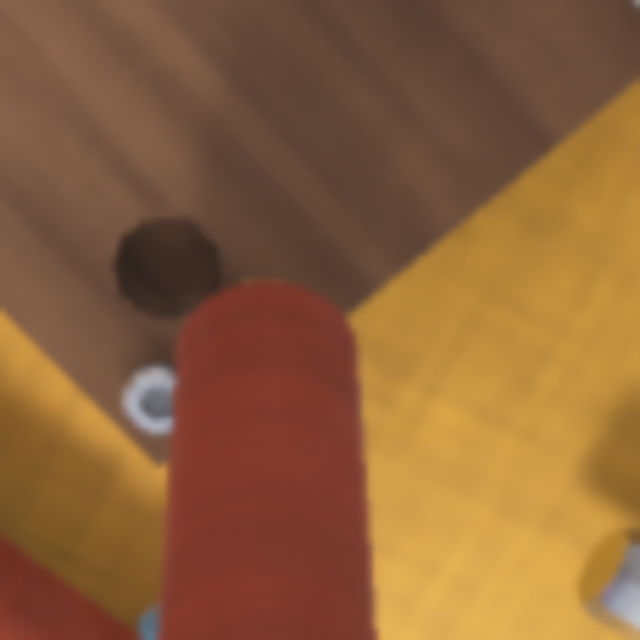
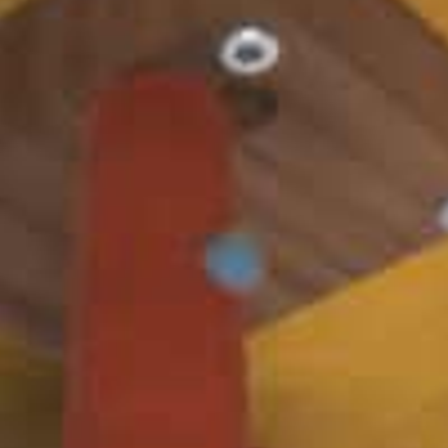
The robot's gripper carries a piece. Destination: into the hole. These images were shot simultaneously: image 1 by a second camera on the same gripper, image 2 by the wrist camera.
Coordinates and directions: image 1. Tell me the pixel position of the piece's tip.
(267, 317)
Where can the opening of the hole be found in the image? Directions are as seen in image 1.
(167, 269)
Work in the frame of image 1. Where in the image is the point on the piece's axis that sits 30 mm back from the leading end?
(267, 547)
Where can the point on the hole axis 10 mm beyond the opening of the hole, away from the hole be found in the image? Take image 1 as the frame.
(156, 309)
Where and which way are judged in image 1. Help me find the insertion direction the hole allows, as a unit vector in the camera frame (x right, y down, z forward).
[0.04, -0.34, 0.94]
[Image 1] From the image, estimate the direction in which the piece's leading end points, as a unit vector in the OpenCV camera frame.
[0.00, -0.57, 0.82]
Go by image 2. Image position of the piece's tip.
(157, 100)
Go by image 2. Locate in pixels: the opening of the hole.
(235, 112)
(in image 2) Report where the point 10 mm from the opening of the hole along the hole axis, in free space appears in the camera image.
(242, 182)
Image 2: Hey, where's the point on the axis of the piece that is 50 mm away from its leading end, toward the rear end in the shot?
(157, 446)
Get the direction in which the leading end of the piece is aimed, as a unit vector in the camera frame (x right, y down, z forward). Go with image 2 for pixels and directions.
[0.00, -0.57, 0.82]
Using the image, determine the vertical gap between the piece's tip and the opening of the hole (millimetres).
1.2 mm
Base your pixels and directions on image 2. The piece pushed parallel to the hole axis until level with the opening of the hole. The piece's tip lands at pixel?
(156, 91)
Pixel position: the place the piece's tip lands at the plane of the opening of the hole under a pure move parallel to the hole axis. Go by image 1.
(267, 312)
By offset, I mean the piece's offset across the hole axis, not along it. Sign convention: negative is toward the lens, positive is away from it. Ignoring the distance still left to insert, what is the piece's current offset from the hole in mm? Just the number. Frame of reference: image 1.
2.4
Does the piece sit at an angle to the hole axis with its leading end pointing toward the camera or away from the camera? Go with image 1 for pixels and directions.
Toward
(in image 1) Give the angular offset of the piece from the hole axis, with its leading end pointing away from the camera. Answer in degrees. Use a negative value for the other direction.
-14
